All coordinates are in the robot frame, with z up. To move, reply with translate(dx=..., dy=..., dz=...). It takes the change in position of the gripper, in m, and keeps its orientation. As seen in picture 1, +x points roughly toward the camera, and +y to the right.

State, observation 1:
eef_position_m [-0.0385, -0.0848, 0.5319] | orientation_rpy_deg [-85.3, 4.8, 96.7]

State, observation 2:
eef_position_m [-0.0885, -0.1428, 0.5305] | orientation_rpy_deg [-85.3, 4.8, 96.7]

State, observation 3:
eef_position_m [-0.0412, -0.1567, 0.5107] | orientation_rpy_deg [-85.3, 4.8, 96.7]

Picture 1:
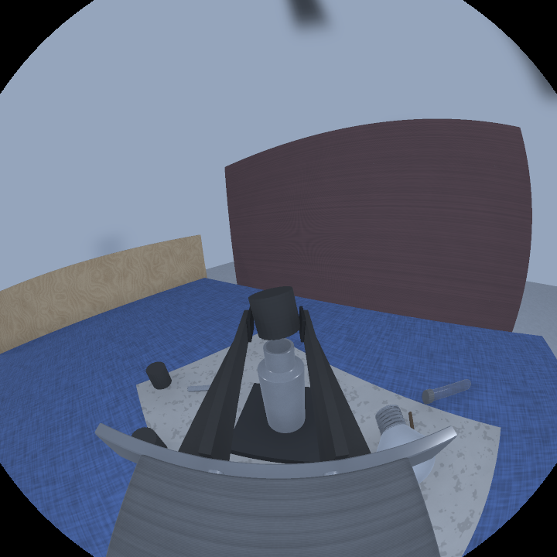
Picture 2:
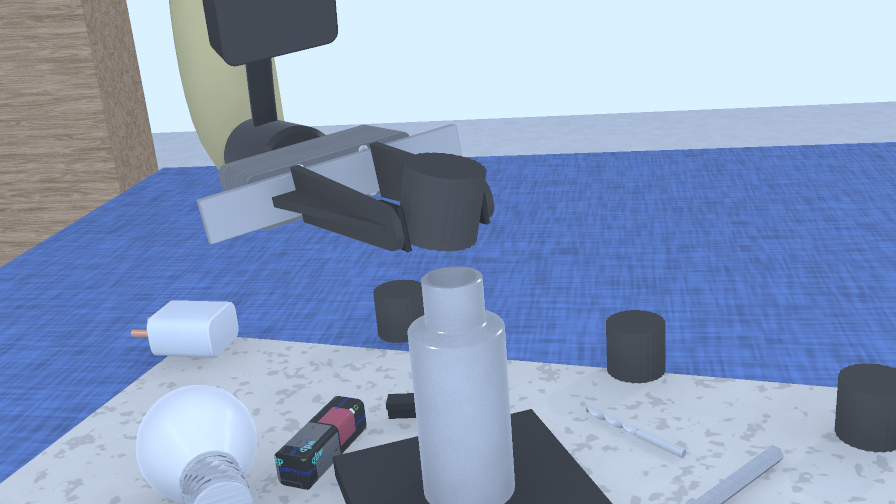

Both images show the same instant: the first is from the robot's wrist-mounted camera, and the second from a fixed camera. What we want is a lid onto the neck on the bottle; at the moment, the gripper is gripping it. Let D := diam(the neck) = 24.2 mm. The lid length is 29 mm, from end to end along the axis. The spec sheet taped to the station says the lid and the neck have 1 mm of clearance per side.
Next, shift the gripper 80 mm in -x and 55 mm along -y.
translate(dx=-0.0800, dy=-0.0550, dz=0.0000)
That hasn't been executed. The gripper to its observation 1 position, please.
translate(dx=0.0027, dy=0.0719, dz=0.0212)
